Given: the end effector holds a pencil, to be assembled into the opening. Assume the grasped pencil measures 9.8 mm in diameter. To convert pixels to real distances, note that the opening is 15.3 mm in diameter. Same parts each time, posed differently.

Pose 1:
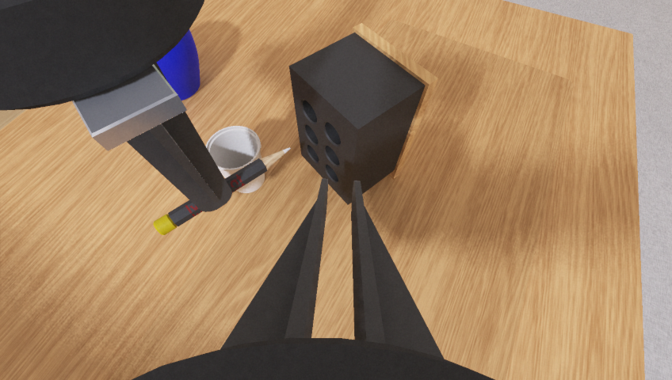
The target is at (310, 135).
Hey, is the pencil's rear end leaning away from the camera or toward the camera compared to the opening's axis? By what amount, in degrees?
toward, 1 deg
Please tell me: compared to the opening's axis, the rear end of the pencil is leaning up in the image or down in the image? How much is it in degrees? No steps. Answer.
0 deg
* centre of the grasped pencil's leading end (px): (290, 148)
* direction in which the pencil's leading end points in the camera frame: [0.77, -0.55, 0.33]
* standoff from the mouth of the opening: 18.6 mm

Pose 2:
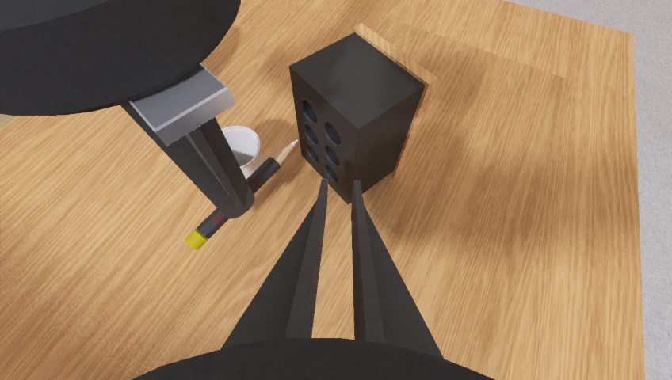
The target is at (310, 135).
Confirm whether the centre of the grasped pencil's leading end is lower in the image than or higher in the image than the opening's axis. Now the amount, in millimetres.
higher, 1.8 mm
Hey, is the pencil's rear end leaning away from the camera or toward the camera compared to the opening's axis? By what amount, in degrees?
toward, 2 deg
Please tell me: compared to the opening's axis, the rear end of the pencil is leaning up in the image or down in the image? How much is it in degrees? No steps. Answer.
down, 12 deg
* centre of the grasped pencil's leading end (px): (297, 140)
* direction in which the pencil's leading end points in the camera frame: [0.63, -0.71, 0.30]
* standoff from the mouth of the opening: 12.0 mm

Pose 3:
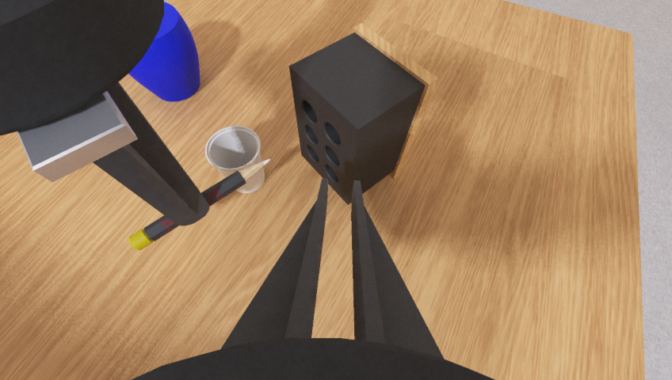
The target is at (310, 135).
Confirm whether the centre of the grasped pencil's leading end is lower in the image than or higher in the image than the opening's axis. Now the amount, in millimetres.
higher, 0.6 mm
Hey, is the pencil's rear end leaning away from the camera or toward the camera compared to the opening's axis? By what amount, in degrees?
0 deg
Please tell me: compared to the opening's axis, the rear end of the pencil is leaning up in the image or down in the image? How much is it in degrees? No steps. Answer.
0 deg
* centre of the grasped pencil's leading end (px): (269, 159)
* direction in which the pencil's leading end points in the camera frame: [0.77, -0.56, 0.32]
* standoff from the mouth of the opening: 33.8 mm

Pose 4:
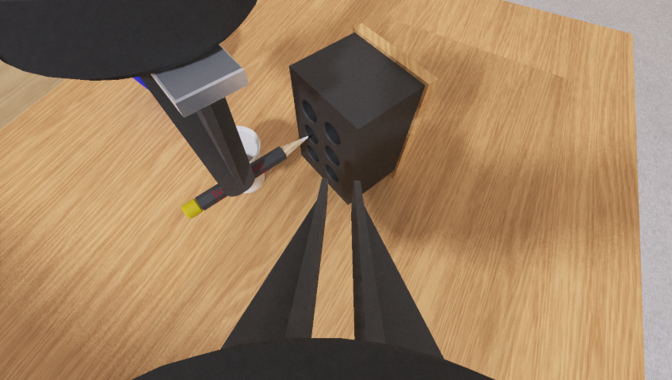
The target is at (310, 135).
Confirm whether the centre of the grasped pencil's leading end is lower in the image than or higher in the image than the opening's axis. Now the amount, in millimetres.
0.0 mm
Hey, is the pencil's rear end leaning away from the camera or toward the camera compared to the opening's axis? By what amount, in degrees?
0 deg
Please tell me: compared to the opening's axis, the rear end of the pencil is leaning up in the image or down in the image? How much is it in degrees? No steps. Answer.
0 deg
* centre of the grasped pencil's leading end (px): (308, 136)
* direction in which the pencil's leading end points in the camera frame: [0.77, -0.55, 0.32]
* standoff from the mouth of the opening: 2.4 mm

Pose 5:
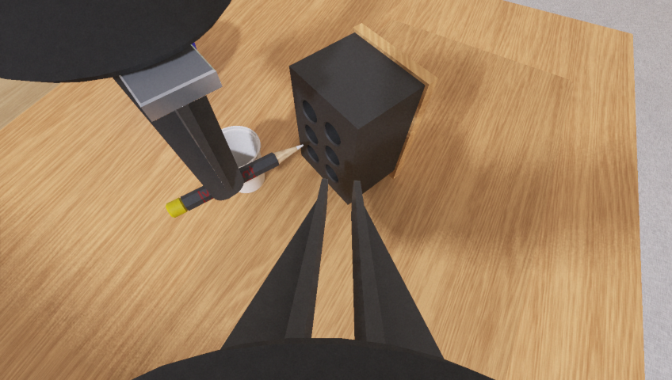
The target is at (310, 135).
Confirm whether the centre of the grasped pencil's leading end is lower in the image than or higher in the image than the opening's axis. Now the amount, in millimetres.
lower, 3.1 mm
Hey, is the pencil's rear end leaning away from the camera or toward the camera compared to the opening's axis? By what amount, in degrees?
away, 1 deg
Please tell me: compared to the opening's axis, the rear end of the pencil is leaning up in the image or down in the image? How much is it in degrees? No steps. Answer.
up, 5 deg
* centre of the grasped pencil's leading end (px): (303, 145)
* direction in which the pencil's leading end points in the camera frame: [0.82, -0.47, 0.32]
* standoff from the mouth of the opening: 9.3 mm

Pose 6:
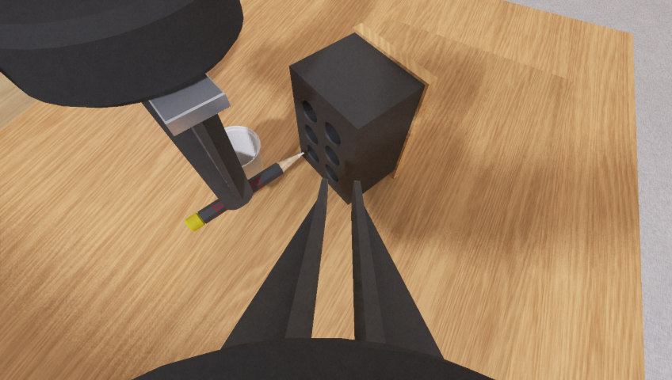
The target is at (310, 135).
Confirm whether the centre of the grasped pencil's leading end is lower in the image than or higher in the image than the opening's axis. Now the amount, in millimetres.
lower, 7.9 mm
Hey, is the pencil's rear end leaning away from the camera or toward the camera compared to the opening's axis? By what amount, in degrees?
0 deg
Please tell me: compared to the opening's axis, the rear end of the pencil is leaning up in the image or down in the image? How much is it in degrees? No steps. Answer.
0 deg
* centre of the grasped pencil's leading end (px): (303, 152)
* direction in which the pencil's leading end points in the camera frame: [0.77, -0.55, 0.32]
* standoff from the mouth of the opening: 7.0 mm

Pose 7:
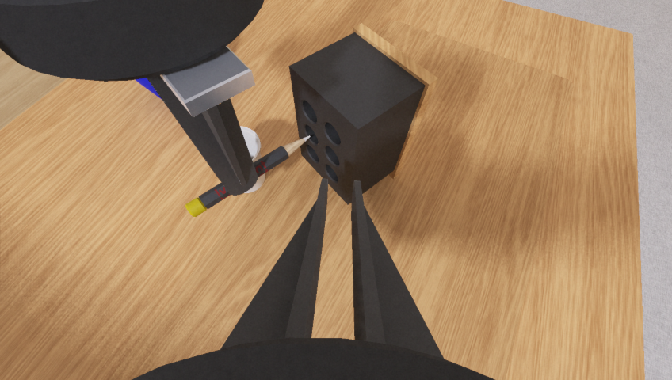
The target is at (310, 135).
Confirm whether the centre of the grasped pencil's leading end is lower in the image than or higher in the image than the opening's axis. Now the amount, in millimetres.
lower, 0.4 mm
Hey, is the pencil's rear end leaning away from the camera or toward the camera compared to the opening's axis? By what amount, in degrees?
0 deg
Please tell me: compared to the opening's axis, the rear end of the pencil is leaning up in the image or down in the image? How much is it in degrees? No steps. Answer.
0 deg
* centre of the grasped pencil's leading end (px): (309, 136)
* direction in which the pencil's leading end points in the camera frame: [0.77, -0.56, 0.32]
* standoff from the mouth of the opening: 0.3 mm

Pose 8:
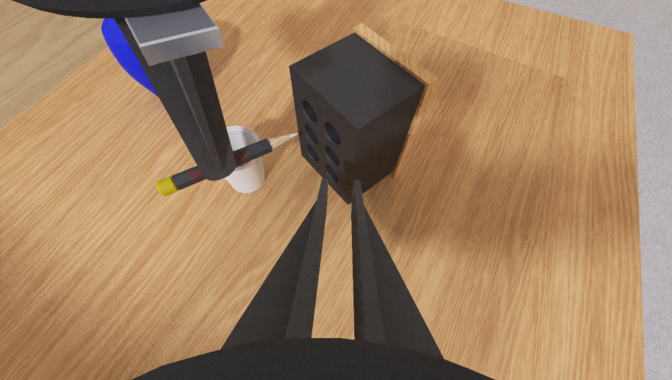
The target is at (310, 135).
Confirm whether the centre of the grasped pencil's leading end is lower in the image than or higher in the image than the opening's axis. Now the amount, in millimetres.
higher, 5.7 mm
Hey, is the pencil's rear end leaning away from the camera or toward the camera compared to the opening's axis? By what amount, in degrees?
toward, 1 deg
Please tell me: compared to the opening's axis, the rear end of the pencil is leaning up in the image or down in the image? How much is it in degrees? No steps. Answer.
up, 9 deg
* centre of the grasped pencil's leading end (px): (297, 133)
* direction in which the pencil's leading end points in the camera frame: [0.83, -0.42, 0.35]
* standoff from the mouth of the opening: 7.2 mm
